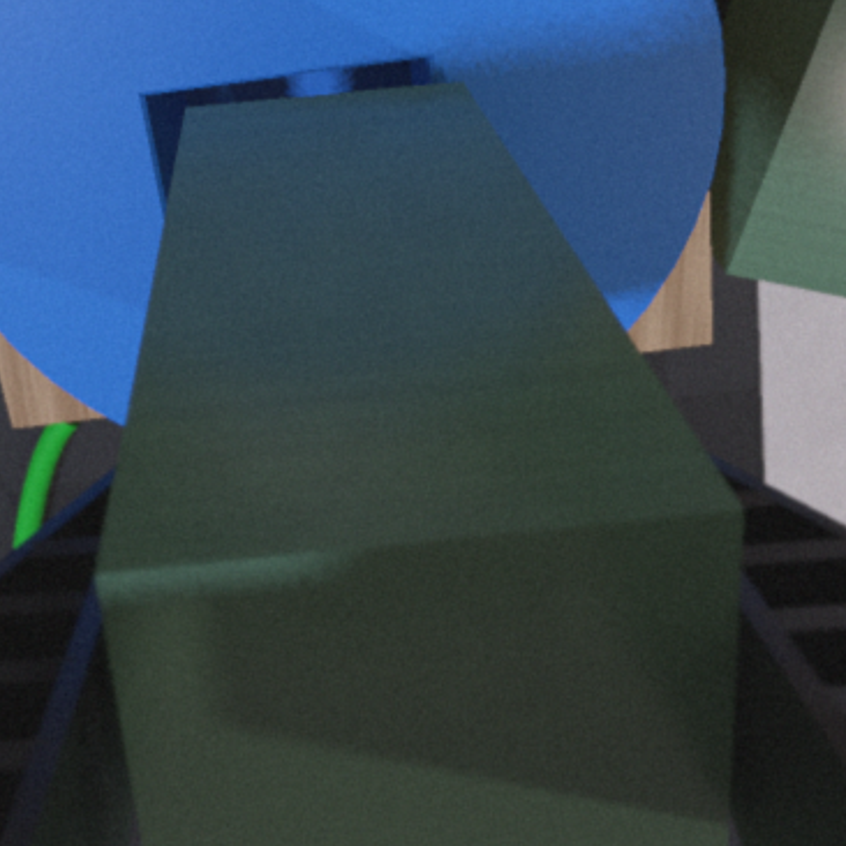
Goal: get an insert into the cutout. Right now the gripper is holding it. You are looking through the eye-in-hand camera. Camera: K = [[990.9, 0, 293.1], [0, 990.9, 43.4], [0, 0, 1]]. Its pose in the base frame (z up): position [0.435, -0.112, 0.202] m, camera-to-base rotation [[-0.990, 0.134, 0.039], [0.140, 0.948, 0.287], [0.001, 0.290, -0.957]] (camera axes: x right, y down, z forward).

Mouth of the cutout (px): x=305, y=207
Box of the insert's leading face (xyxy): [185, 81, 472, 350]
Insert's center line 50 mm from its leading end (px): x=374, y=443
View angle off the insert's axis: 26.4°
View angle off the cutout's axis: 26.2°
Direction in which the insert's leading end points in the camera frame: [-0.04, -0.27, 0.96]
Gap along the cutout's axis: 3.3 mm
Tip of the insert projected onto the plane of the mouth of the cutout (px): x=334, y=210
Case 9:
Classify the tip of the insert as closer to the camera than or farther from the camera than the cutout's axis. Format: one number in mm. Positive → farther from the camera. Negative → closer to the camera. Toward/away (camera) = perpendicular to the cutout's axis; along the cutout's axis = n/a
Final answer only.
0.8
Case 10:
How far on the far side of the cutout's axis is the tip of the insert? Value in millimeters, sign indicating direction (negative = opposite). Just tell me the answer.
0.8
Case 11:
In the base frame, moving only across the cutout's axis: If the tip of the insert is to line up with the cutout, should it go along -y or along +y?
-y
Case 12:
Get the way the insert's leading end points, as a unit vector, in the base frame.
[0.04, 0.01, -1.00]
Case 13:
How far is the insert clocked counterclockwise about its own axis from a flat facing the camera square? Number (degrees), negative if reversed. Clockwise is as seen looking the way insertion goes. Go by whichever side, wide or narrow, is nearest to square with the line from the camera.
-4.9
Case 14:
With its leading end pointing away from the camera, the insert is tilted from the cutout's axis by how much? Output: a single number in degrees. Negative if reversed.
0.8
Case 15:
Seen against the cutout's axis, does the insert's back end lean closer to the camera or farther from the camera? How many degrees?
Closer, 0.8°
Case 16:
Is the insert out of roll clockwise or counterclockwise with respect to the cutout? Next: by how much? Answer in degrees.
Clockwise, 3.1°
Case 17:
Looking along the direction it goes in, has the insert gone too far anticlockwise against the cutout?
No
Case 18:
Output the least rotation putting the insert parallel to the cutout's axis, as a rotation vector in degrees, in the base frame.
[-1, 2, 0]
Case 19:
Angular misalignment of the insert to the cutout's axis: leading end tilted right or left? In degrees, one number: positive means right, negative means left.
-2.2
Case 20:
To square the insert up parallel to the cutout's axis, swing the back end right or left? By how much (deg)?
Left, 2.2°
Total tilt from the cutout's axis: 2.4°
